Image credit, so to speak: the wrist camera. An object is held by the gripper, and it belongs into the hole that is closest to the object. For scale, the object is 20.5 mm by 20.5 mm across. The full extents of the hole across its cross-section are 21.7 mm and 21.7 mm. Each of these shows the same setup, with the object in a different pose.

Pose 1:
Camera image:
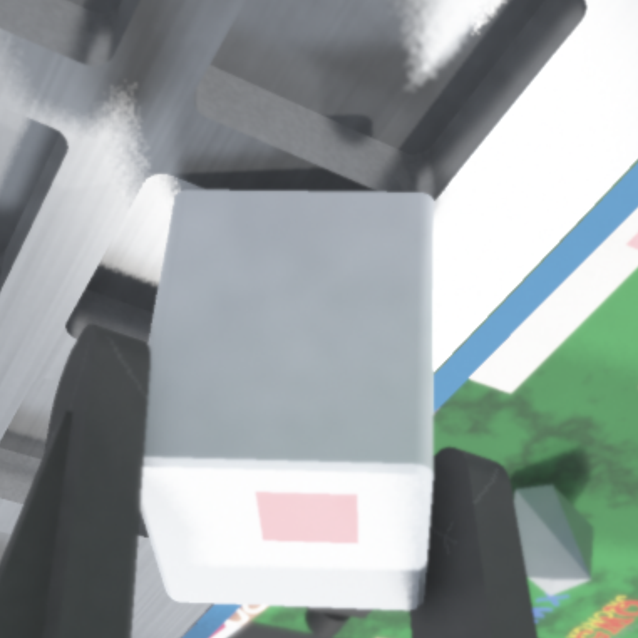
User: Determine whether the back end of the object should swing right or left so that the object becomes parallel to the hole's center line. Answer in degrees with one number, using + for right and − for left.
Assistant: 4

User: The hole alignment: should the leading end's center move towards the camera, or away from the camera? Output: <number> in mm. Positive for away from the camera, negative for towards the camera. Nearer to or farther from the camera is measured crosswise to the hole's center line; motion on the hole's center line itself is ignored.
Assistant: 4.7
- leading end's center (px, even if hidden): [309, 277]
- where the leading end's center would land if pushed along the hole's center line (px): [308, 262]
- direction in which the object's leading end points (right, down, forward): [0.06, -0.83, 0.55]
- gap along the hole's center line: 1.8 mm

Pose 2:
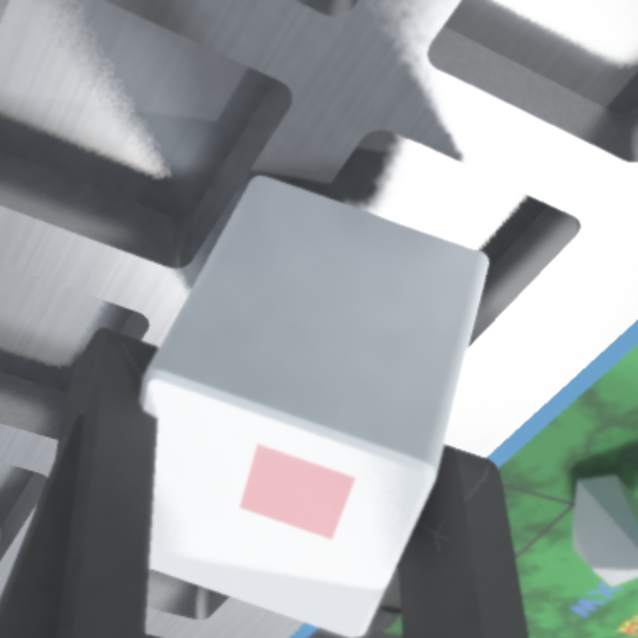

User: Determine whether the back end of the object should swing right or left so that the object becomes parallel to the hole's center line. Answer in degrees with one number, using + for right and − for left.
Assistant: 14

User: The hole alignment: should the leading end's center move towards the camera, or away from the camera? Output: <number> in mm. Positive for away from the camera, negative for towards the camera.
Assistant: -0.9
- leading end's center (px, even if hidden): [343, 306]
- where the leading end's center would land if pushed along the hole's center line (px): [341, 274]
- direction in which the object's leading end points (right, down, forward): [0.24, -0.68, 0.70]
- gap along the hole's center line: 3.9 mm

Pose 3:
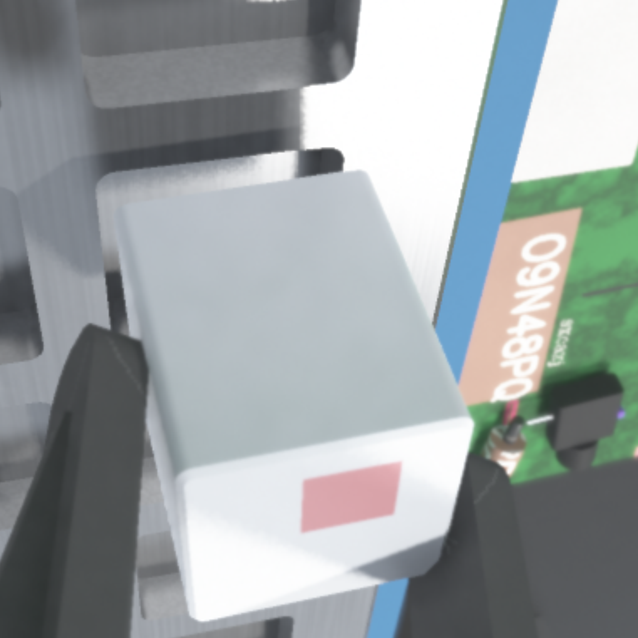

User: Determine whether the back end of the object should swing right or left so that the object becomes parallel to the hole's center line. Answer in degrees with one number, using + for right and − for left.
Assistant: 0

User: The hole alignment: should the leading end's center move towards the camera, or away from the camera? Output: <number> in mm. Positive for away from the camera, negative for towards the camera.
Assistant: 4.7
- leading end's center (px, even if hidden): [244, 275]
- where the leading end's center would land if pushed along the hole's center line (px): [225, 212]
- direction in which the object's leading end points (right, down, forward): [-0.25, -0.80, 0.55]
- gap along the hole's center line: 7.8 mm

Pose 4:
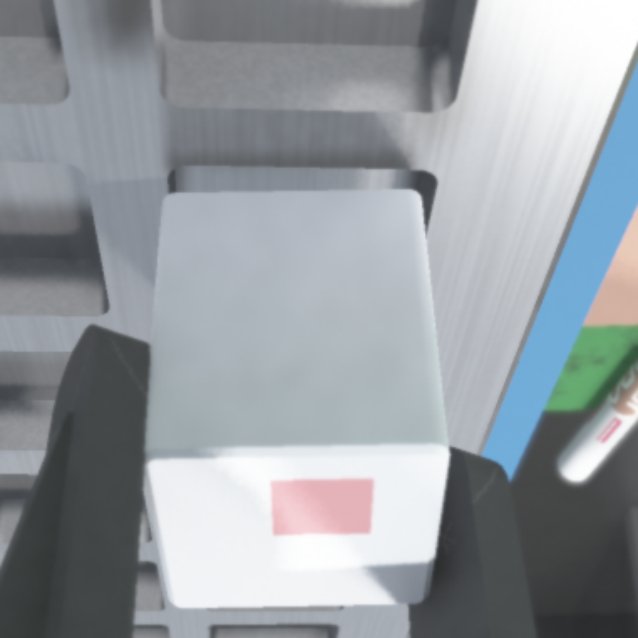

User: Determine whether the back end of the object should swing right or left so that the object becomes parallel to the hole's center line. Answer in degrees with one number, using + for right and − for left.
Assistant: 0

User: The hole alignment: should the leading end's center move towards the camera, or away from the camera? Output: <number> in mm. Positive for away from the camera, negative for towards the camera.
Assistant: 0.2
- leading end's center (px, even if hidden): [293, 280]
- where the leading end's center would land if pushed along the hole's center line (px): [293, 248]
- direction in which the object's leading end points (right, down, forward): [-0.02, -0.80, 0.60]
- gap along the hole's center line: 3.3 mm

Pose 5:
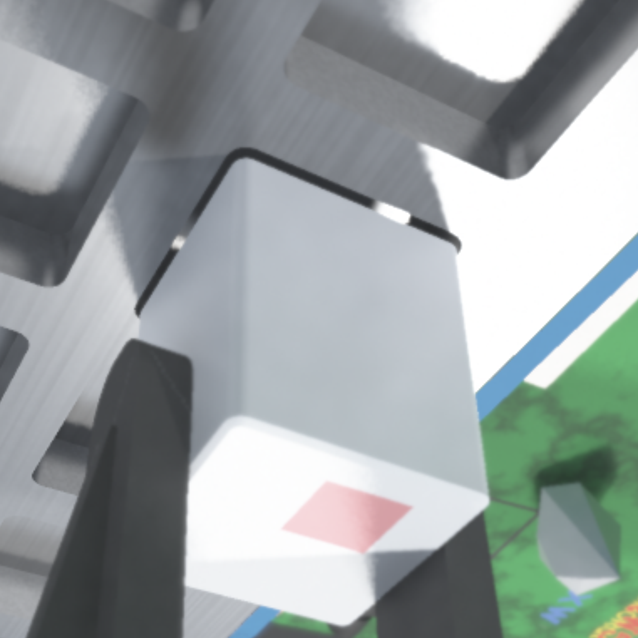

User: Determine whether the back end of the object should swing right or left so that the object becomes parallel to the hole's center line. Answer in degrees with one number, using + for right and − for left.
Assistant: 0

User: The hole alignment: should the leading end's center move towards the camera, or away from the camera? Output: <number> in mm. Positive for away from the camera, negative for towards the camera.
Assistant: 0.0
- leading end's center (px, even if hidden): [294, 281]
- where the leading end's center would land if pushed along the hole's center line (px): [294, 279]
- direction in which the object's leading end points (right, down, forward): [-0.02, -0.80, 0.60]
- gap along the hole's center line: 0.2 mm

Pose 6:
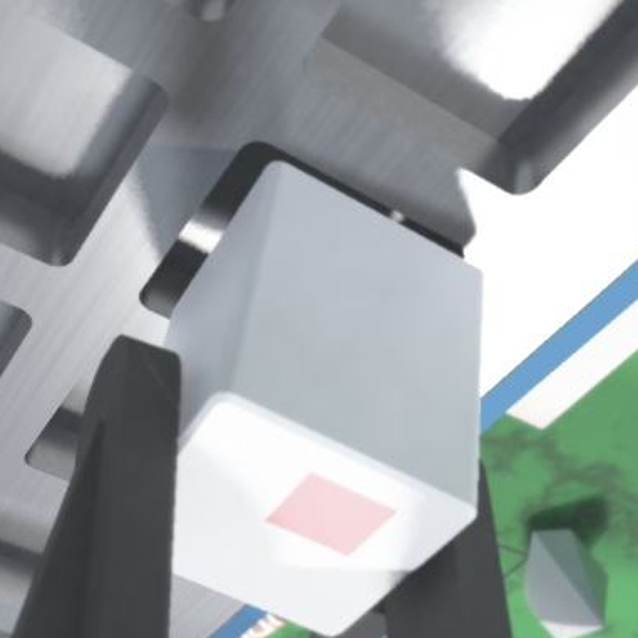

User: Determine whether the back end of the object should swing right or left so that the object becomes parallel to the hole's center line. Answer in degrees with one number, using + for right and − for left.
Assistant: 4

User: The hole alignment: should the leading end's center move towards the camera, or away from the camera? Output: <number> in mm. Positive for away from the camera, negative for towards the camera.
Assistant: -0.2
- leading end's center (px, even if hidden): [323, 293]
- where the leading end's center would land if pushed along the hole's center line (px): [324, 282]
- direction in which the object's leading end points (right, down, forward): [0.12, -0.75, 0.65]
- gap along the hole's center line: 1.4 mm

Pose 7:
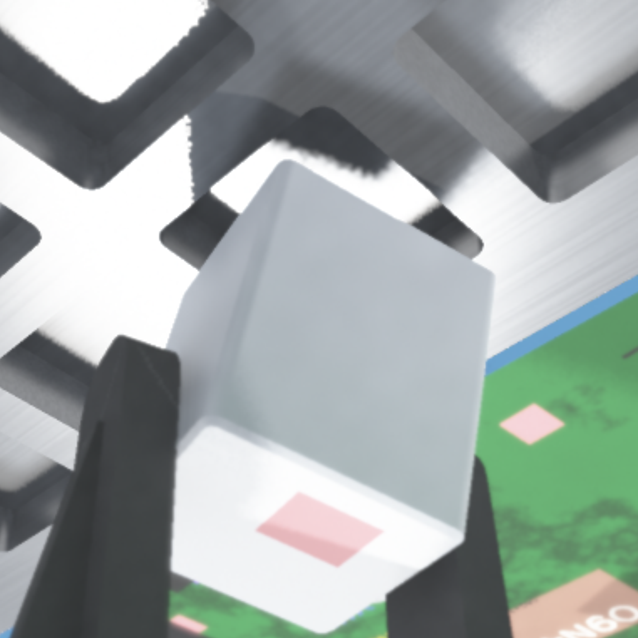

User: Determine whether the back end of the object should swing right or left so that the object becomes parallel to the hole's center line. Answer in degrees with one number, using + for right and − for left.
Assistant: 8

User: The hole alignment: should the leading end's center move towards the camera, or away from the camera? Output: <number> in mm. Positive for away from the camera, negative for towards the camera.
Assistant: 1.3
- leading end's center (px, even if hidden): [333, 285]
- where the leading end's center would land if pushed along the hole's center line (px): [335, 232]
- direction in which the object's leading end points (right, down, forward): [0.18, -0.80, 0.57]
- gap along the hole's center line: 6.5 mm

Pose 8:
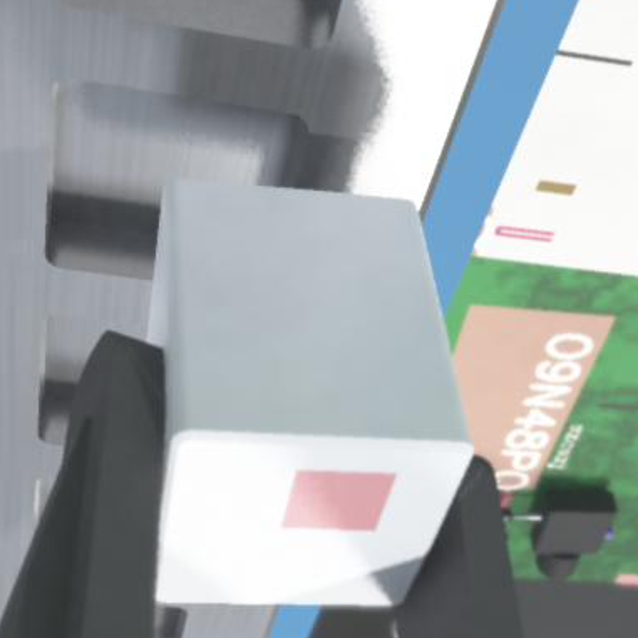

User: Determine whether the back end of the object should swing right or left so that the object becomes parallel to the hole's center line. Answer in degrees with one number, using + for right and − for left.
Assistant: -4
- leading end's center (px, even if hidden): [274, 280]
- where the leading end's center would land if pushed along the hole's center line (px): [274, 201]
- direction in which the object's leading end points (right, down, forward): [-0.10, -0.79, 0.61]
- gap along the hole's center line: 10.1 mm
